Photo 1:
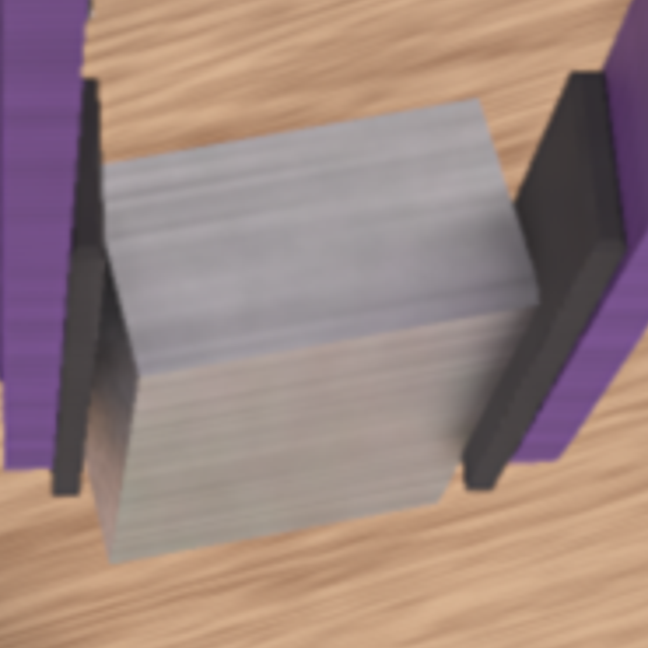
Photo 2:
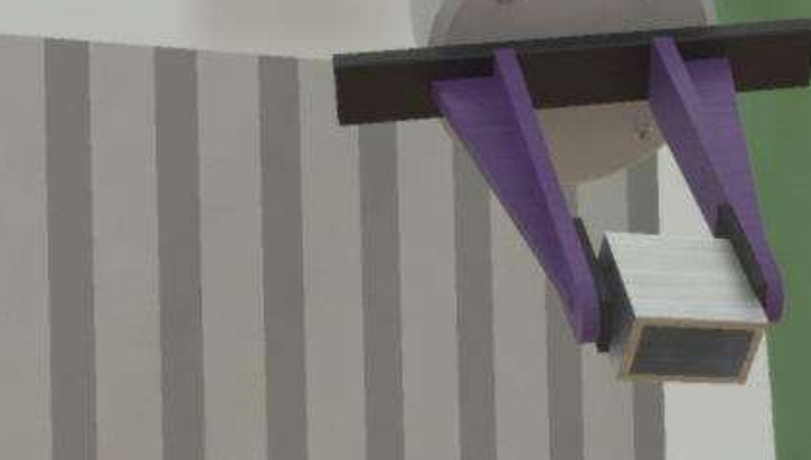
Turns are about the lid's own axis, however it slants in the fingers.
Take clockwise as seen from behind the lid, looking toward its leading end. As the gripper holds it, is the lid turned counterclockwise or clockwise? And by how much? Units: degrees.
Counterclockwise, 10.7 deg
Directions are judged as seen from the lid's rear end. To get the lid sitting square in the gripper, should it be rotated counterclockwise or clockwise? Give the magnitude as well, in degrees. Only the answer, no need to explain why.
Clockwise, 10.7 deg
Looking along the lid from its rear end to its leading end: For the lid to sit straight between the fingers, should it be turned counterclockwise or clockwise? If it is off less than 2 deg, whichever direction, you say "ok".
Clockwise
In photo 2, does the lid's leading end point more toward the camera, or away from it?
Toward
